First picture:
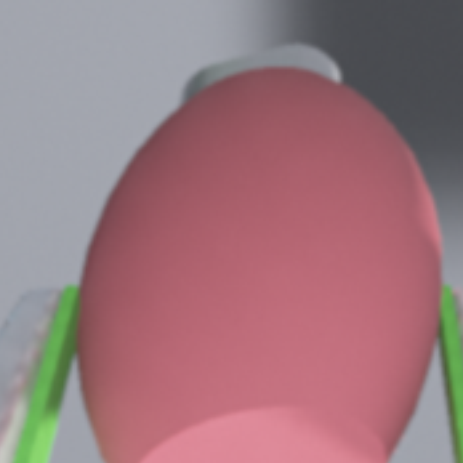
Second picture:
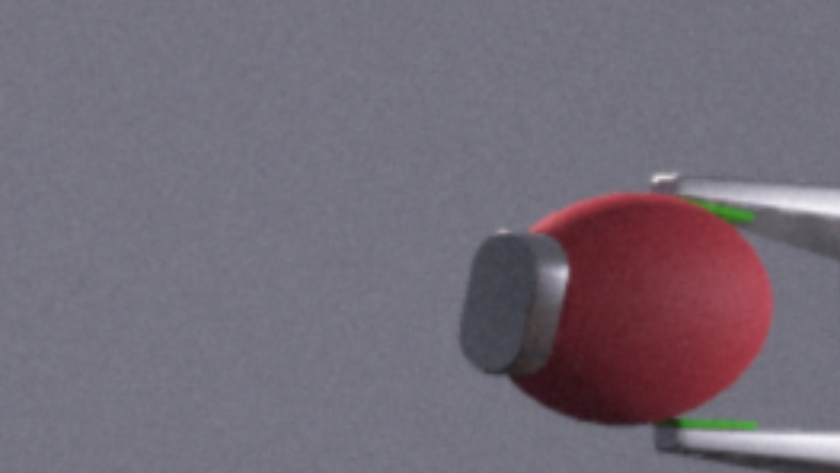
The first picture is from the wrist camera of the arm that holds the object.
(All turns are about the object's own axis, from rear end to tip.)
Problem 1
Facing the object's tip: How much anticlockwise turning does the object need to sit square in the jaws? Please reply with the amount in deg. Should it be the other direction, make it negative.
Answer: +15

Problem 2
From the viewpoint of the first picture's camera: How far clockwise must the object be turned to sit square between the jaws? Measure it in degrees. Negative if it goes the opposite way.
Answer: +15

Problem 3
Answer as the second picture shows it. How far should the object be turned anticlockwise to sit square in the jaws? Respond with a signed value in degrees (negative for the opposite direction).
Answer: +15

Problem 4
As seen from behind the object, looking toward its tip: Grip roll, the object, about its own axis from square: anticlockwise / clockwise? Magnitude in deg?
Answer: 15° anticlockwise
